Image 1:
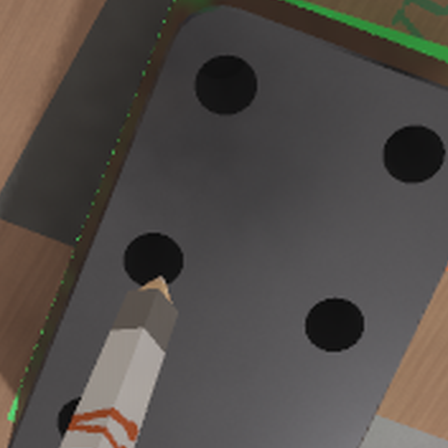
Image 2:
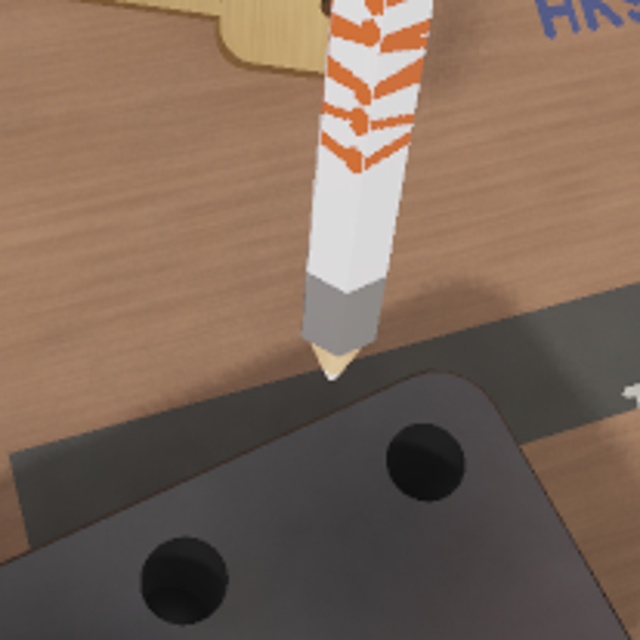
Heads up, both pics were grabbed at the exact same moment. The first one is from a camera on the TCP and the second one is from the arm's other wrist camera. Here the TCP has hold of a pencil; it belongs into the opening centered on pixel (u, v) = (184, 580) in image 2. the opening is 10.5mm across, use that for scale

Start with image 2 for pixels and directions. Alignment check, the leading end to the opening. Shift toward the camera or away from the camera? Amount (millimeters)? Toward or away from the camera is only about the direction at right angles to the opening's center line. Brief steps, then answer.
Image 2: leading end at (331, 376), opening at (184, 580)
Image 1: leading end at (161, 279), opening at (153, 260)
Let g be the gap along the axis, d the offset away from image 2's camera, and s the offset to the right in image 2
s ≈ 7.1 mm
In image 2 it looks 23.1 mm out along the axis: 0.26 g + 0.96 d - 0.07 s = 23.1
In image 1 it looks 2.6 mm out along the axis: 0.4 g - 0.84 d - 0.37 s = 2.6
Solving: g = 41.2 mm, d = 13.4 mm
=> Toward, 13.4 mm
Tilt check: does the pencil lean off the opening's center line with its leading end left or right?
Right
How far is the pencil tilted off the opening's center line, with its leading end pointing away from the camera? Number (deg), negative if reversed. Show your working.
If it were straight, the pencil would be seen about 24° from end-on
It's seen about 28° from end-on
Its rear end leans 28 - 24 = 4° away from the camera, so its leading end points toward the camera
=> -4
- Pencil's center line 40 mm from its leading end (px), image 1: (105, 426)
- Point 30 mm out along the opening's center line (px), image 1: (151, 341)
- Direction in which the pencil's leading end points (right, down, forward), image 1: [0.16, -0.24, 0.96]
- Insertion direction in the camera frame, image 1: [0.02, -0.26, 0.96]
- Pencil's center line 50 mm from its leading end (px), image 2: (372, 68)
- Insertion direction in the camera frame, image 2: [-0.22, 0.52, 0.82]
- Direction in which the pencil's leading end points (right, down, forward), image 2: [-0.12, 0.62, 0.78]
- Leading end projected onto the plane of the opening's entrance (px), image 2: (278, 499)
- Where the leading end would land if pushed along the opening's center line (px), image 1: (162, 179)
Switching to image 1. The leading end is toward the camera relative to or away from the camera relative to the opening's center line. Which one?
Toward
